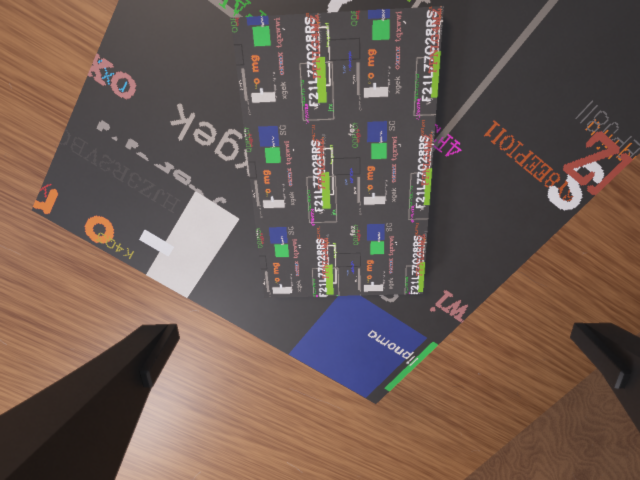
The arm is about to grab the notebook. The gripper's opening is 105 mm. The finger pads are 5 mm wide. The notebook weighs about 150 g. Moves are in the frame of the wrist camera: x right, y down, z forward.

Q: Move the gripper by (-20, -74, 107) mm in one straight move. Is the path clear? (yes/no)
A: no

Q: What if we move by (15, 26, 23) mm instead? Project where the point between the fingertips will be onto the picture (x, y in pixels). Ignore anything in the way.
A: (407, 392)

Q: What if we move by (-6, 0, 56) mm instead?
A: (339, 298)

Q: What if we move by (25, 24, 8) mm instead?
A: (455, 407)

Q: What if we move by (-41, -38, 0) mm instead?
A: (221, 186)
